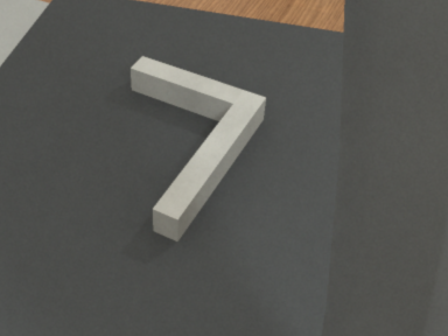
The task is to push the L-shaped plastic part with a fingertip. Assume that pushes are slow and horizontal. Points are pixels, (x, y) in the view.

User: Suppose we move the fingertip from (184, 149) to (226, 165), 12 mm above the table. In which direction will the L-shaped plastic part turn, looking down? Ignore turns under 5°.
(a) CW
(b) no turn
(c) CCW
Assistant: c
